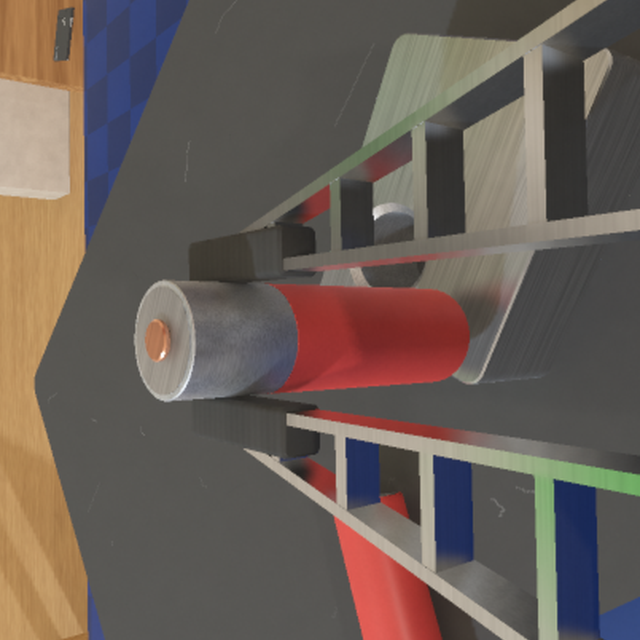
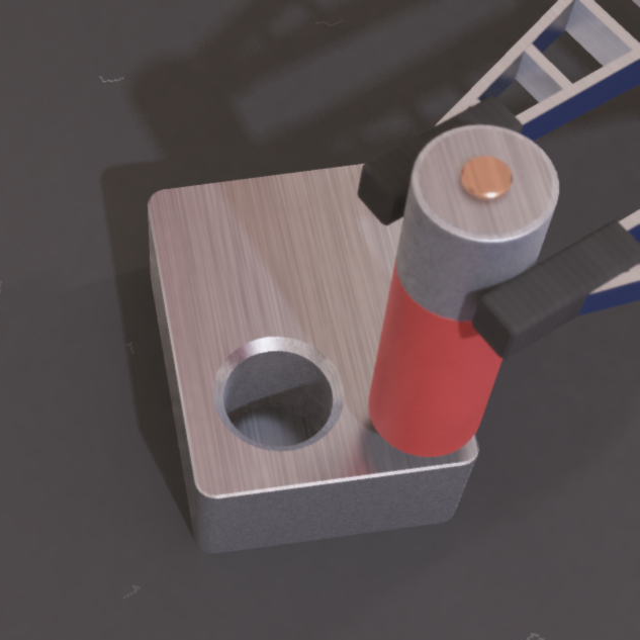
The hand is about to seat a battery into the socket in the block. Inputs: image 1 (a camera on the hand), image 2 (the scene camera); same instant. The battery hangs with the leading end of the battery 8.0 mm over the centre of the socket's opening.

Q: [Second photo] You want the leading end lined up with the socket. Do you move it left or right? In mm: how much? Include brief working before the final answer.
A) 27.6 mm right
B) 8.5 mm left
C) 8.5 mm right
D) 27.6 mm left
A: Leading end at (424, 407), socket at (278, 392)
Gap along the axis ≈ 8.0 mm
Pushed straight in, it lands at (418, 427)
Its miss has a component of 144.1 px right
Scale that way ≈ 5.22 px/mm
Offset = 144.1 / 5.22 = 27.6 mm
=> D
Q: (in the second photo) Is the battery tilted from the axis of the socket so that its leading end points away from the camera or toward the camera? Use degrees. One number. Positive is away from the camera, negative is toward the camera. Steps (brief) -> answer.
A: If it were straight, the battery would be seen about 30° from end-on
It's seen about 29° from end-on
Its tail end leans 30 - 29 = 1° toward the camera, so its leading end points away from the camera
=> 1
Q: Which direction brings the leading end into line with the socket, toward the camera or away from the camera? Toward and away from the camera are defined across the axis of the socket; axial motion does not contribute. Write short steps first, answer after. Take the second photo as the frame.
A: The second photo: leading end at (424, 407), socket at (278, 392)
The first photo: leading end at (428, 335), socket at (386, 252)
Let g be the gap along the axis, d the offset away from the second photo's camera, and s the offset to the right in the second photo
s ≈ 27.6 mm
In the second photo it looks 0.4 mm out along the axis: 0.48 g + 0.87 d - 0.09 s = 0.4
In the first photo it looks -10.9 mm out along the axis: 0.65 g - 0.47 d - 0.6 s = -10.9
Solving: g = 7.9 mm, d = -1.1 mm
=> away
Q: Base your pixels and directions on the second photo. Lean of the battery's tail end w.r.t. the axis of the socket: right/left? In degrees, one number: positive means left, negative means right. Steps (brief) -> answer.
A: Leading end at (424, 407)
50 mm back along its center line: (464, 257)
If it were straight, that would be at (470, 256)
The difference has a component of 5.7 px left
At about 6.51 px/mm, that's 5.7 / 6.51 = 0.9 mm
Its tail end leans asin(0.9 / 50) = 1° that way, so its leading end points right
=> 1
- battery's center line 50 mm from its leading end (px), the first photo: (252, 338)
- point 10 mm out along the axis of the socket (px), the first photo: (358, 251)
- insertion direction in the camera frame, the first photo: [0.86, 0.00, 0.50]
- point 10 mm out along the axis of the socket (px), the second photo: (281, 367)
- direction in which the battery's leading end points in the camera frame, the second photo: [0.06, 0.48, 0.88]
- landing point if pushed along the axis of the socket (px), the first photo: (450, 334)
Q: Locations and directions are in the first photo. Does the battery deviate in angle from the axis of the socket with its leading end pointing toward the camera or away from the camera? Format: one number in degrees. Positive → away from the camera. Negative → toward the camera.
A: -1
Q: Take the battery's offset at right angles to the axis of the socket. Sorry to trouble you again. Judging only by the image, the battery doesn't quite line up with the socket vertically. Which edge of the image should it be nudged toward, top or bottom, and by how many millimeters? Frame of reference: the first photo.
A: Top, 19.6 mm
